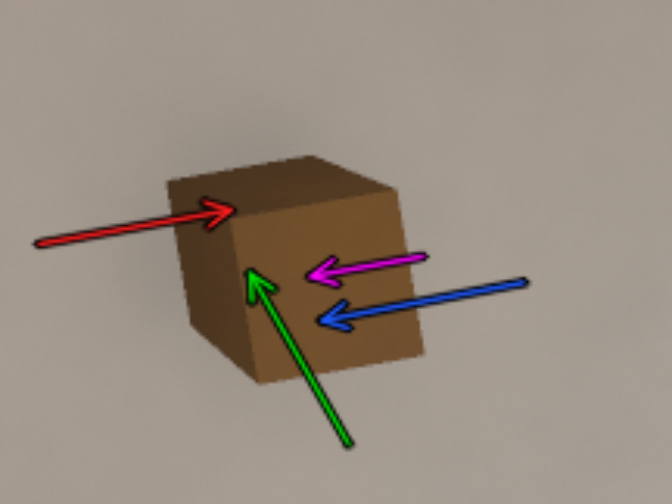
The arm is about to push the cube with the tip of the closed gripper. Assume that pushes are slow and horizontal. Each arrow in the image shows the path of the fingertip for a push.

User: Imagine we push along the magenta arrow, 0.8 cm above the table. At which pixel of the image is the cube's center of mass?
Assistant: (286, 262)

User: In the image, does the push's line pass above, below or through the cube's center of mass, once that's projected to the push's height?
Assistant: Below it

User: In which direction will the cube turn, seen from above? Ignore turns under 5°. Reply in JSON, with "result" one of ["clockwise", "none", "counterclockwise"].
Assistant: {"result": "clockwise"}
